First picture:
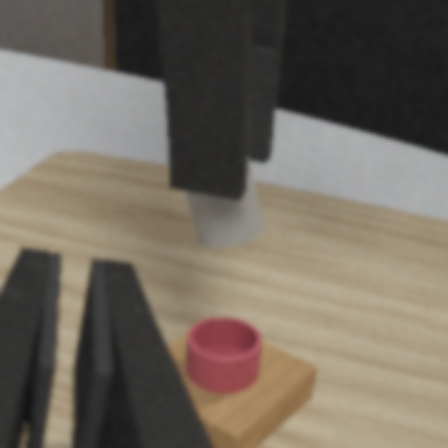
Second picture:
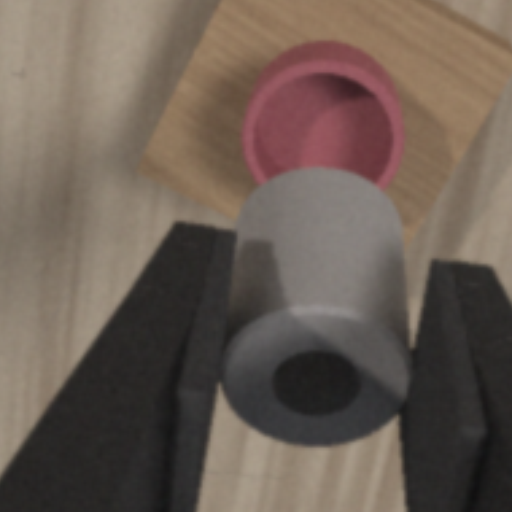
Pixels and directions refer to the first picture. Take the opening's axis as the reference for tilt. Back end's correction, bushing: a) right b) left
a
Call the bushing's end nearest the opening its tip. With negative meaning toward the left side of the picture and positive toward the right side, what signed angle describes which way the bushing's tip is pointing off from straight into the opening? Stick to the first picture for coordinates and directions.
+14°
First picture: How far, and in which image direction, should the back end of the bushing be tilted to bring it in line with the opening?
14° to the right
